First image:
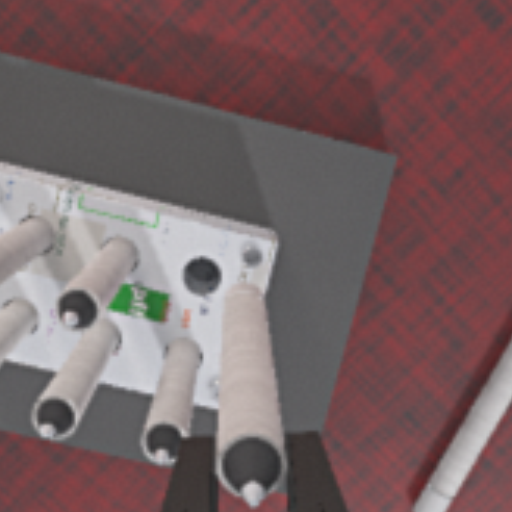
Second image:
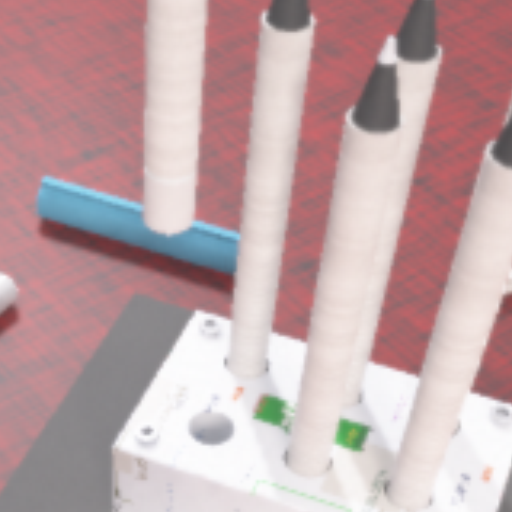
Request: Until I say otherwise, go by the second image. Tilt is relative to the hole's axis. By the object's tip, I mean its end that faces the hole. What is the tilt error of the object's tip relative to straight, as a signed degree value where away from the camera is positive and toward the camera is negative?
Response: -2°
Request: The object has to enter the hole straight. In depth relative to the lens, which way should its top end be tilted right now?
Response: Toward the lens
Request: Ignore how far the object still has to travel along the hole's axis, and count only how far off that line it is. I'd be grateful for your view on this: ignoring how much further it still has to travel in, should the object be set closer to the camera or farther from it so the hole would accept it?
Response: farther
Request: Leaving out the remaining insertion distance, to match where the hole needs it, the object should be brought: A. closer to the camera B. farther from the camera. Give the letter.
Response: B
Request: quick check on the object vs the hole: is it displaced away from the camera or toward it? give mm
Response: toward the camera, 1.4 mm
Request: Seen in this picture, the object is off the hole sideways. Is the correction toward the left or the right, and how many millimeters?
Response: Toward the right, 11.1 mm
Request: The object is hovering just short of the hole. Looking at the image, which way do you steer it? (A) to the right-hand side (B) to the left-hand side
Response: A
